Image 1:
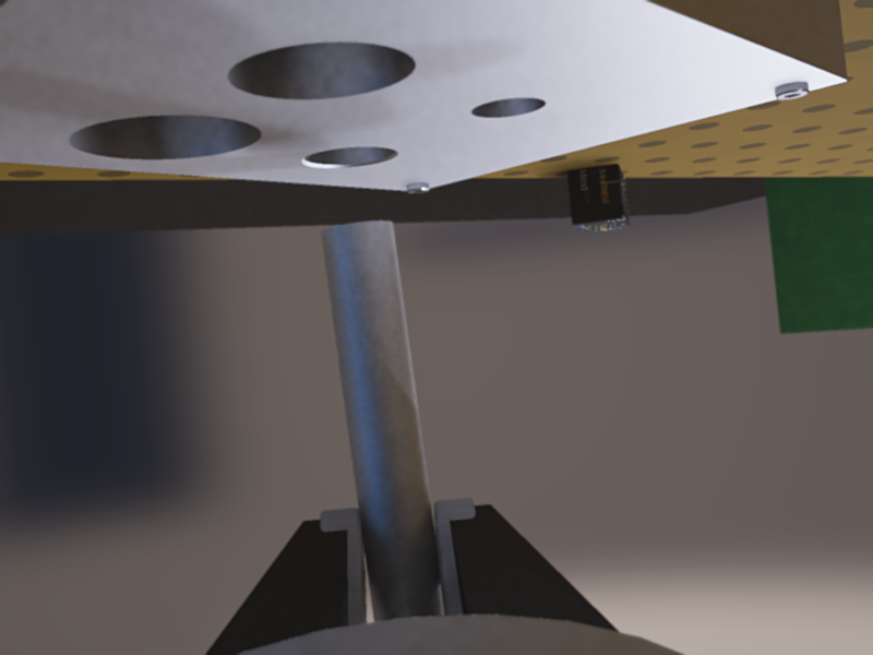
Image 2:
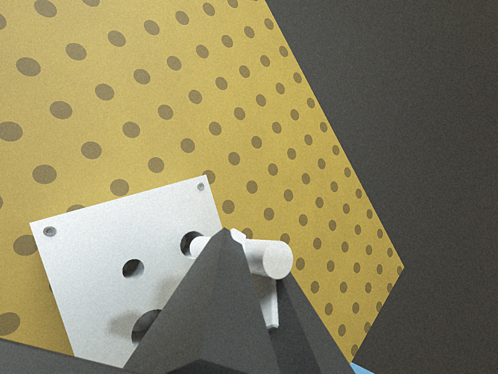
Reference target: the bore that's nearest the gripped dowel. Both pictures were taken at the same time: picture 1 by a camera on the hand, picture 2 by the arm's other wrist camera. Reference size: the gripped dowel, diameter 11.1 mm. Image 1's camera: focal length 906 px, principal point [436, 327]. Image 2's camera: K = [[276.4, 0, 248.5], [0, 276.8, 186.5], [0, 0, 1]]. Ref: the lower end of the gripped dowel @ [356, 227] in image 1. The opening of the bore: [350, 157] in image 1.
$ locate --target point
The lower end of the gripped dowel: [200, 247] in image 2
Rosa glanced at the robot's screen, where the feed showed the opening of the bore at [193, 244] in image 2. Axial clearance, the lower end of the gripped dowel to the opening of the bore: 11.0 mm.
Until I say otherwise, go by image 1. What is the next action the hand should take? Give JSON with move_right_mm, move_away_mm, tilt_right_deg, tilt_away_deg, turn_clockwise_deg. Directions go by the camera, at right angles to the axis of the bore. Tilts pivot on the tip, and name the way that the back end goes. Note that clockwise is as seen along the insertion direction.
{"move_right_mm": 0.0, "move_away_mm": 0.9, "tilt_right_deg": -2, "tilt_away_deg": 0, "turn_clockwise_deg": 0}
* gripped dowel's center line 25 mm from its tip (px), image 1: [378, 388]
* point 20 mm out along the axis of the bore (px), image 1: [362, 286]
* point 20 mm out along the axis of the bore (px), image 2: [208, 247]
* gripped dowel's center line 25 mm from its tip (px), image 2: [221, 250]
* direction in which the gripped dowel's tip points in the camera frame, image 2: [-0.50, 0.13, 0.85]
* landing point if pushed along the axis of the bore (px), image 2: [192, 246]
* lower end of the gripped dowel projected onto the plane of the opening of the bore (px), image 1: [349, 156]
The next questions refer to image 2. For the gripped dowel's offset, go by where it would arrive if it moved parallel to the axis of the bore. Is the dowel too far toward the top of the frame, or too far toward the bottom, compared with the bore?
Too far toward the bottom
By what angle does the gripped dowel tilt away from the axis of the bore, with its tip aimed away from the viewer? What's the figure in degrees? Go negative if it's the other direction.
2
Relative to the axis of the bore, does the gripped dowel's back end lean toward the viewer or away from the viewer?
toward
